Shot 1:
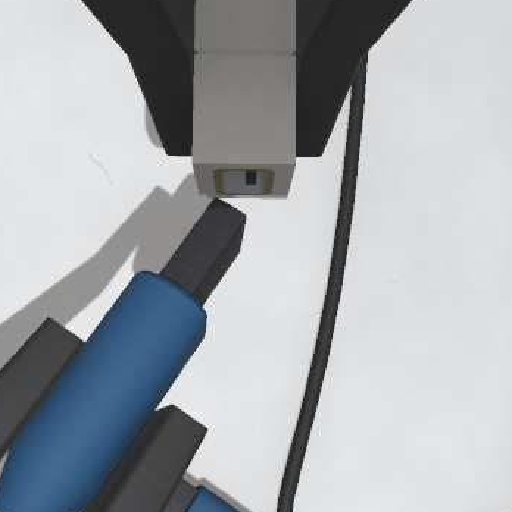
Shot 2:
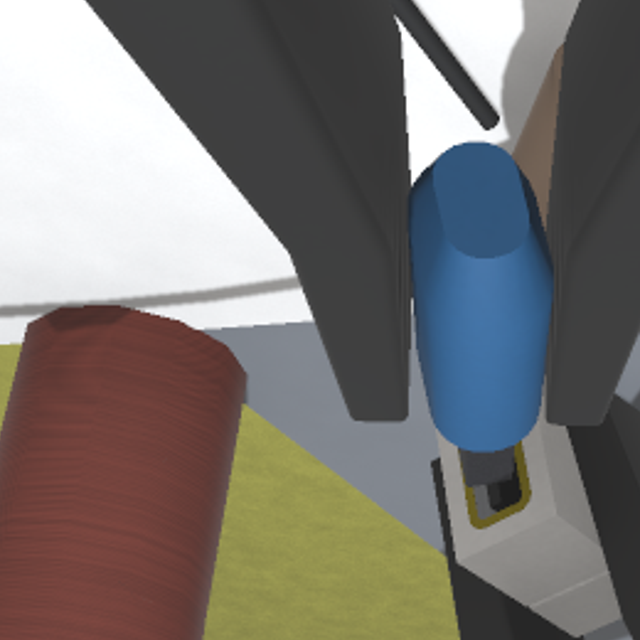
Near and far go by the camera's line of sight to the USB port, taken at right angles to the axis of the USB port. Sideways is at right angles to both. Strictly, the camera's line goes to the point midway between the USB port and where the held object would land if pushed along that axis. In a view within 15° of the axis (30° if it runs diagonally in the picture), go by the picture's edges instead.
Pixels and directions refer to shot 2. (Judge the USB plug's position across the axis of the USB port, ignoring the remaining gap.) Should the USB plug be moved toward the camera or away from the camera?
away from the camera

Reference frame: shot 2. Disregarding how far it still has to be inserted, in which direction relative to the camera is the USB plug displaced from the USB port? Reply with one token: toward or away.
toward

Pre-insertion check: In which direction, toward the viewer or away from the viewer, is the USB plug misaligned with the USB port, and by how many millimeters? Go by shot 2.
Toward the viewer, 1.0 mm

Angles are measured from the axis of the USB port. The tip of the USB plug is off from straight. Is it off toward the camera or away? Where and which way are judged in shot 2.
away

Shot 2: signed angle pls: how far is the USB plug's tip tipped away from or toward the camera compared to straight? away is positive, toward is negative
+30°

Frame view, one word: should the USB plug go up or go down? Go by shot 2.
down

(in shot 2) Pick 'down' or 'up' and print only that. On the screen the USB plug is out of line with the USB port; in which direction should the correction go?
down

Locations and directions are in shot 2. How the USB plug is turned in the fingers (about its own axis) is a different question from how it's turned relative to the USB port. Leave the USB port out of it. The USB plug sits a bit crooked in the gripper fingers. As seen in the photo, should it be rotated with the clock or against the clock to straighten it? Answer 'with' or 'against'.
with

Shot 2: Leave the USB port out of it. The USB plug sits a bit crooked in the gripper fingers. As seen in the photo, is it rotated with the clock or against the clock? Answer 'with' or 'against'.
against

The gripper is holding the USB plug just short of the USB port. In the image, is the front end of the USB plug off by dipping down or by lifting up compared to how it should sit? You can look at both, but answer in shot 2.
down

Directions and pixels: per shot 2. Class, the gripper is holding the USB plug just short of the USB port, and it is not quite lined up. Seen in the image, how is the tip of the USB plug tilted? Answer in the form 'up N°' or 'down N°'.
down 18°
